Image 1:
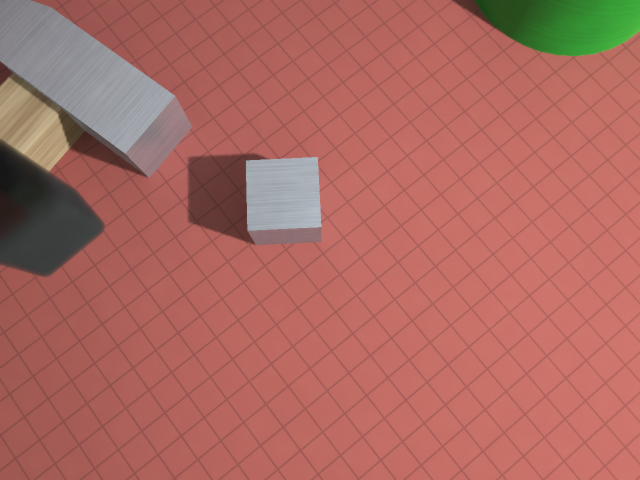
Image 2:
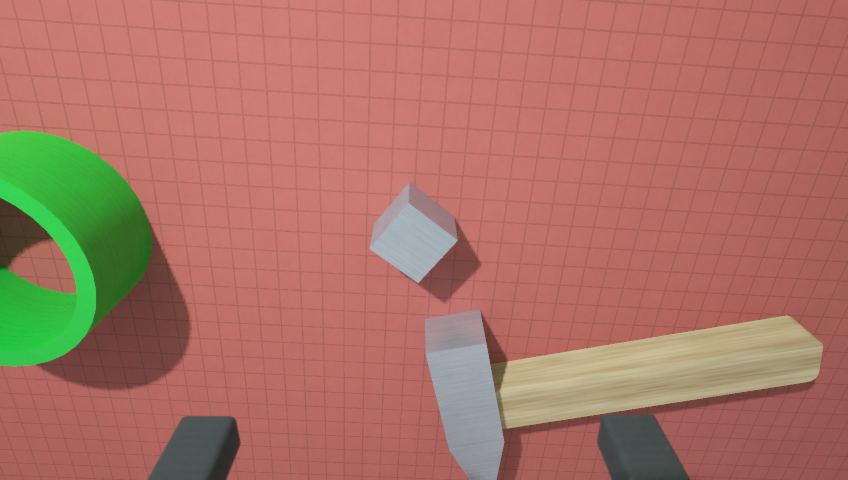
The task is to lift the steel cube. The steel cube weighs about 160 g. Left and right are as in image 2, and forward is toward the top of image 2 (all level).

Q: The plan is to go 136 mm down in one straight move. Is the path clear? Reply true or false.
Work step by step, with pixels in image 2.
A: Path of the gripper's tip: [419, 429] to [419, 197]
Height above the table: 149 mm to 13 mm
Nothing is in the way.
Answer: true
